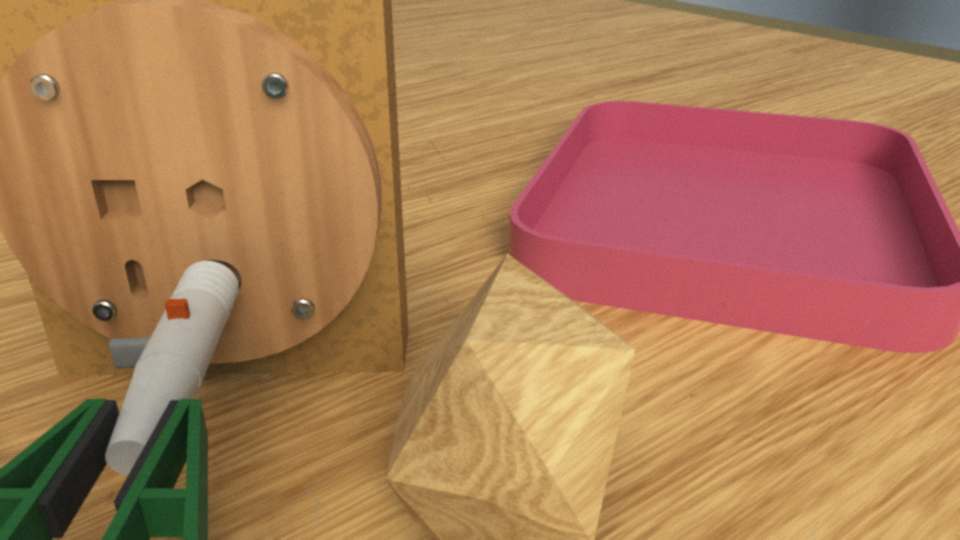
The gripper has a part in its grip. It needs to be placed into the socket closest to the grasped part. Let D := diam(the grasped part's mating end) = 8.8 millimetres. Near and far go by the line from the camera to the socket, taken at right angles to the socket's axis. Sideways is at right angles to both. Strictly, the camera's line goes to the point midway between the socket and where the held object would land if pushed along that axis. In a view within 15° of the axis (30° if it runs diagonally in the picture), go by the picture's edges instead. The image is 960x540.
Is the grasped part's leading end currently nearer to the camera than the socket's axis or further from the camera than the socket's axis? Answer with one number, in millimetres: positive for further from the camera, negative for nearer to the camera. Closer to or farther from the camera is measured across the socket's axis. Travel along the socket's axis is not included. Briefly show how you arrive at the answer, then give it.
Tip at (215, 274), socket at (220, 279)
Gap along the axis ≈ 3.1 mm
Pushed straight in, it lands at (218, 268)
Its miss has a component of 8.3 px nearer to the camera
Scale that way ≈ 3.38 px/mm
Offset = 8.3 / 3.38 = 2.5 mm
Answer: -2.5
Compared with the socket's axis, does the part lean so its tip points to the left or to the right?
Left
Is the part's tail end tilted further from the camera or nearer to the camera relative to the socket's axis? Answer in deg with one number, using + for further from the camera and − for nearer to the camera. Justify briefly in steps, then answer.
If it were straight, the part would be seen about 33° from end-on
It's seen about 31° from end-on
Its tail end leans 33 - 31 = 2° nearer to the camera, so its tip points further from the camera
Answer: -2
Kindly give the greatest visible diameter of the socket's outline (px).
41 px
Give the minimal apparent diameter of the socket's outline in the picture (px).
33 px
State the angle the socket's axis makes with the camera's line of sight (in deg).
33°
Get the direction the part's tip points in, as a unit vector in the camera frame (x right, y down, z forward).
[-0.08, -0.47, 0.88]
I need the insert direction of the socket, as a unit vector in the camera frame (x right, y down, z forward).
[-0.02, -0.47, 0.88]
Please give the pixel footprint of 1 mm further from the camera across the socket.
3.4
